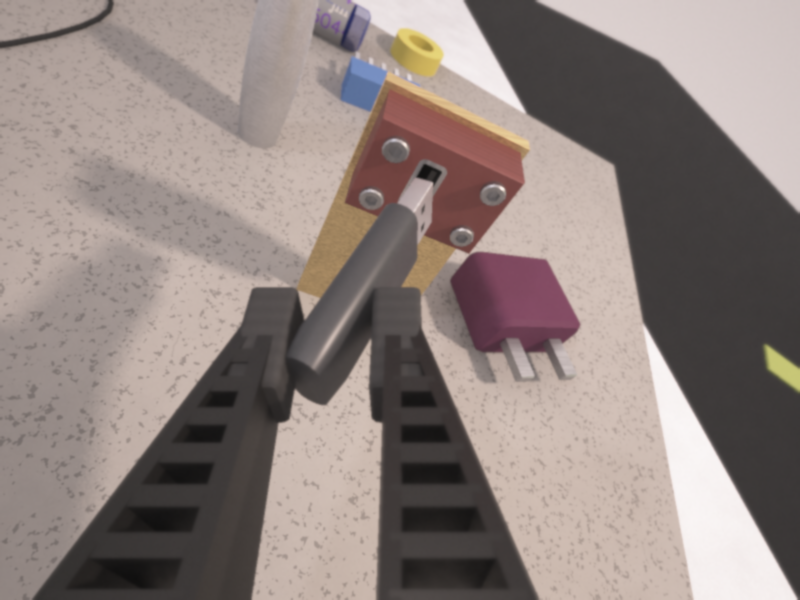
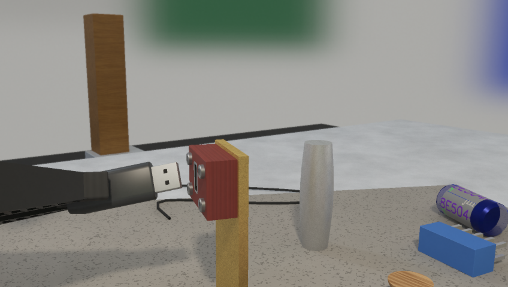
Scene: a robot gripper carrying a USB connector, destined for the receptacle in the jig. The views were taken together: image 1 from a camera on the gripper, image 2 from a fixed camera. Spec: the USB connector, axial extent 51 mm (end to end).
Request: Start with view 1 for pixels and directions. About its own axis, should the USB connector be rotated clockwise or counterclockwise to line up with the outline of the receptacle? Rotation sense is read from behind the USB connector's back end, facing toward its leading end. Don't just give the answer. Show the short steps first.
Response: Across its leading end, its midline runs from [414, 197] to [432, 203]
Matched to the receptacle, that would run from [415, 194] to [431, 205]
So it's rolled about 24° counterclockwise
Answer: clockwise

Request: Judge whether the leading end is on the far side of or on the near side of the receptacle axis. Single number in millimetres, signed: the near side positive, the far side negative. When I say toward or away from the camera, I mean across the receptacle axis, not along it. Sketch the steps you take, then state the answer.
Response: View 1: leading end at [423, 200], receptacle at [421, 187]
View 2: leading end at [179, 174], receptacle at [195, 177]
Let g be the gap along the axis, d the offset away from view 1's camera, and s the offset to the right in view 1
s ≈ 0.7 mm
In view 1 it looks 3.0 mm out along the axis: 0.57 g + 0.82 d = 3.0
In view 2 it looks 7.3 mm out along the axis: 0.98 g - 0.02 d - 0.2 s = 7.3
Solving: g = 7.6 mm, d = -1.6 mm
Answer: 1.6

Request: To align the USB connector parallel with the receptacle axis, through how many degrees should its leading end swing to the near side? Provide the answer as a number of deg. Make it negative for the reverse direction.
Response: -5

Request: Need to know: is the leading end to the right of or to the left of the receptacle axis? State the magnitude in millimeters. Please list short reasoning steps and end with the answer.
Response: Leading end at [423, 200], receptacle at [421, 187]
Gap along the axis ≈ 7.5 mm
Pushed straight in, it lands at [425, 181]
Its miss has a component of 2.8 px right
Scale that way ≈ 4.12 px/mm
Offset = 2.8 / 4.12 = 0.7 mm
Answer: right, 0.7 mm

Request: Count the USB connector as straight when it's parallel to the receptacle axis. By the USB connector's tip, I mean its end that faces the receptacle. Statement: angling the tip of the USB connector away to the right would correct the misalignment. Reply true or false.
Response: false
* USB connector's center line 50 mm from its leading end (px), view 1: [310, 376]
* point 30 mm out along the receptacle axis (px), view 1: [413, 273]
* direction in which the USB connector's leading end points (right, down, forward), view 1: [0.42, -0.72, 0.55]
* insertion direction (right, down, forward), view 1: [0.09, -0.74, 0.66]
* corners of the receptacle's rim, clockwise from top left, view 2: [194, 163], [196, 165], [197, 191], [194, 188]
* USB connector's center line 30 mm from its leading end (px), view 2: [115, 188]
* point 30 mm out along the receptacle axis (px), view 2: [129, 182]
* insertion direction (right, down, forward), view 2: [0.94, -0.06, 0.32]
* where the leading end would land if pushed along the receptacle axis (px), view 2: [195, 173]
